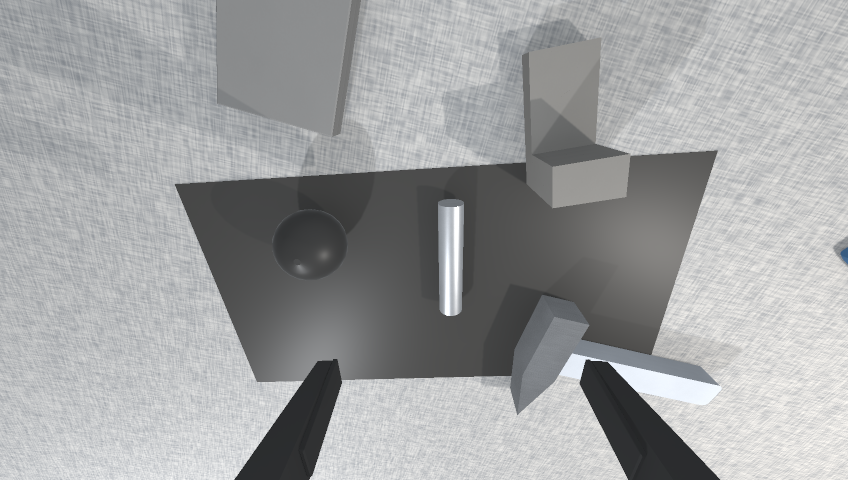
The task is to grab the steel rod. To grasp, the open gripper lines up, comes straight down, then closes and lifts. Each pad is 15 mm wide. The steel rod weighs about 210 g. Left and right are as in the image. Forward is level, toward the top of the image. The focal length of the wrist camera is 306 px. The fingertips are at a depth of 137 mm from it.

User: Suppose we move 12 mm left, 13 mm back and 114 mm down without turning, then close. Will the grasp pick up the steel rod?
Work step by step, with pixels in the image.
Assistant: Open fingertips: [365, 268] and [500, 266]
Their height above the table: 9 mm
Way in: clear.
The fingers overlap it by 10 mm from their tips.
Width at the pads: 19 mm
Once gripped, the pads press on it head-on.
Weight: about 210 g
Center of mass: [450, 260], 7 mm horizontally from the middle of where it's gripped
The pads can hold that.
Answer: Yes

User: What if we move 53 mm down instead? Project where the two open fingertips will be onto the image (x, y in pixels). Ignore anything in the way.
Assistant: [364, 300] and [542, 299]

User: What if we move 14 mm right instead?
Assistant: [370, 371] and [614, 371]

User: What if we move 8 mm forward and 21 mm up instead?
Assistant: [322, 399] and [612, 400]

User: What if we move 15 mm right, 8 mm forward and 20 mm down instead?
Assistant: [379, 326] and [599, 326]
